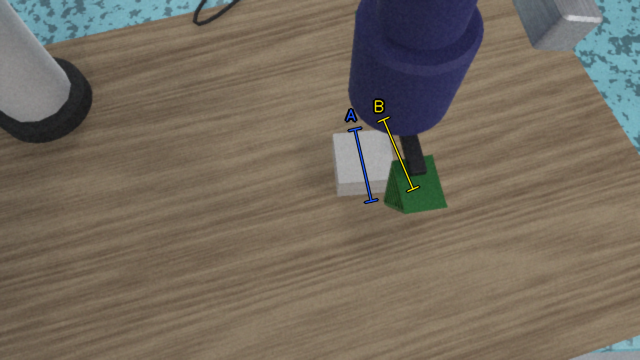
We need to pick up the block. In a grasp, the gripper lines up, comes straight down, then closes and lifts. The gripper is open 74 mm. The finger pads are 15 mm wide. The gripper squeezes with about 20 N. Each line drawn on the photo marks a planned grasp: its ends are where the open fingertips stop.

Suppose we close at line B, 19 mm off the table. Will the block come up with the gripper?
No
